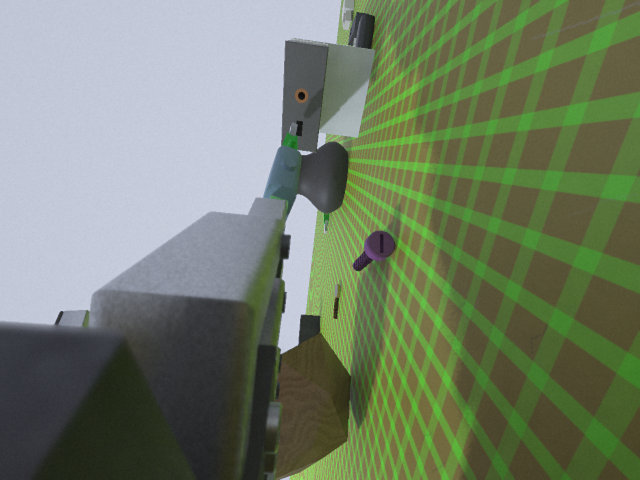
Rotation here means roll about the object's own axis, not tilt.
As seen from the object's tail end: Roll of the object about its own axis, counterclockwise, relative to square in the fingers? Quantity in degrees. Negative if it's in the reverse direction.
-16

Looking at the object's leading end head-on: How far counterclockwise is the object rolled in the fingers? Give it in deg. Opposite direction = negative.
16

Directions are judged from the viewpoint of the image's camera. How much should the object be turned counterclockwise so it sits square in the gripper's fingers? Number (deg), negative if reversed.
16
